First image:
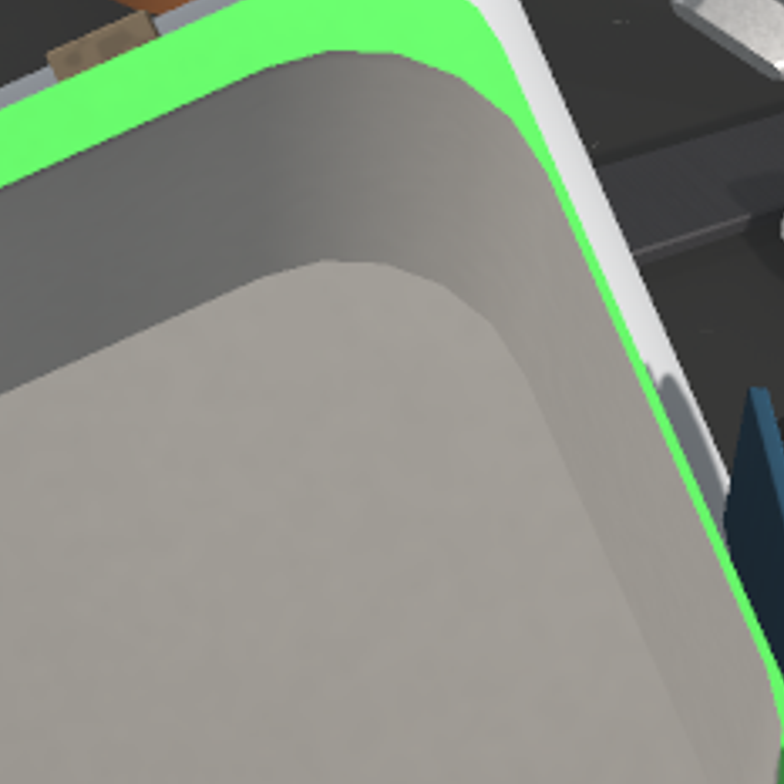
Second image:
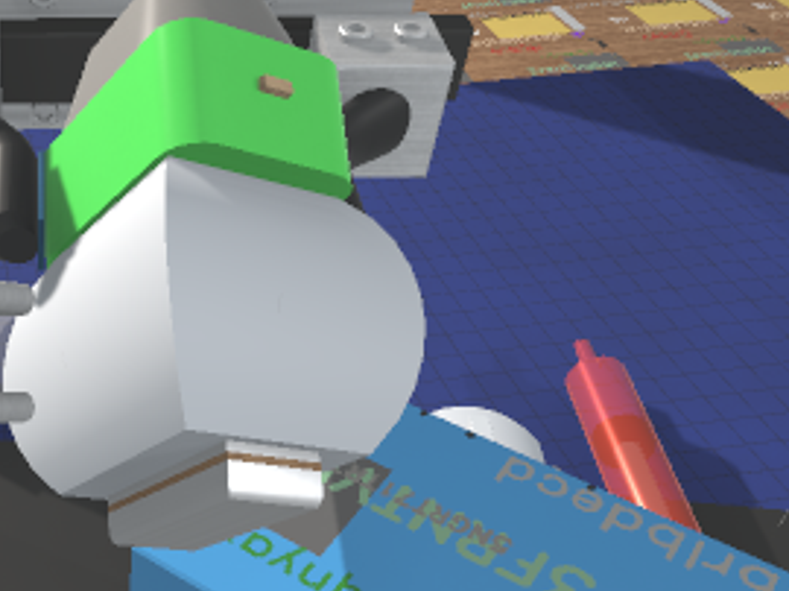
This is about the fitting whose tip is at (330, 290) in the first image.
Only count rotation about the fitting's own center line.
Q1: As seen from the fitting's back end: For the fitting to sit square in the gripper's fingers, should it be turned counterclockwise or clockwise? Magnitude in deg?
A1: clockwise, 26.3 degrees
